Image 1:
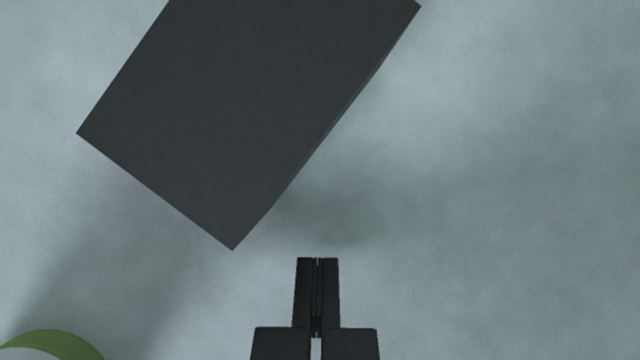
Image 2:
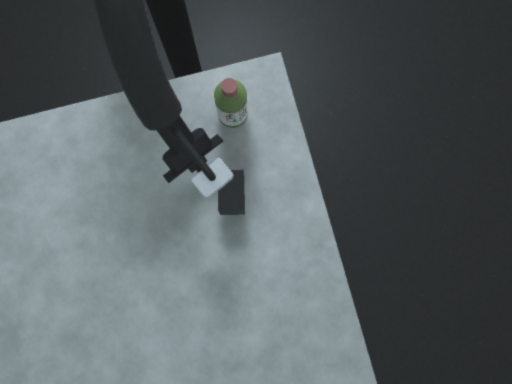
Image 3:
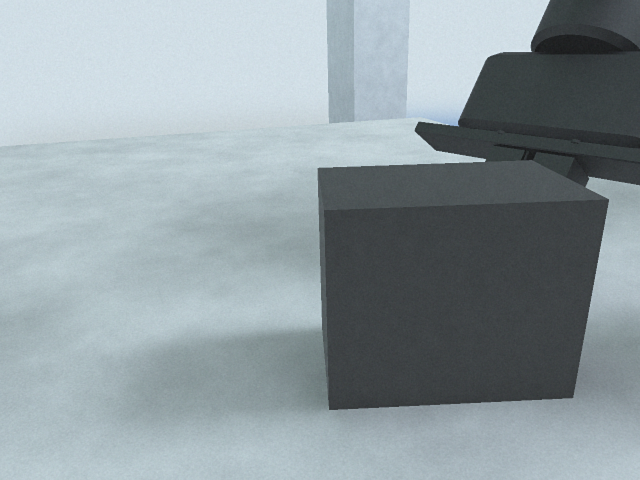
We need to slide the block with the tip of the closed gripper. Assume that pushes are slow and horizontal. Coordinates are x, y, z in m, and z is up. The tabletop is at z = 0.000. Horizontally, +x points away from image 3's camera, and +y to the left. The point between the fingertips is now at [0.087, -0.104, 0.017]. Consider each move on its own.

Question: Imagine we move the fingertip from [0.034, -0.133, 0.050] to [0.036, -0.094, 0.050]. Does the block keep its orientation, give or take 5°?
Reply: Yes

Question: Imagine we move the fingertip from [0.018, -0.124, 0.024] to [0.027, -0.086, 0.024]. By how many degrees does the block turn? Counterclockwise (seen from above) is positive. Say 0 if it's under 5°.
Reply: 0

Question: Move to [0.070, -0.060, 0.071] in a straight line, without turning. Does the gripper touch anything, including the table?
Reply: No.

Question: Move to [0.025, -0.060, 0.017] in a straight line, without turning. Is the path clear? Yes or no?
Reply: No

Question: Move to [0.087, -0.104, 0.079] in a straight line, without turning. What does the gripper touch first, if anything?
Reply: Nothing
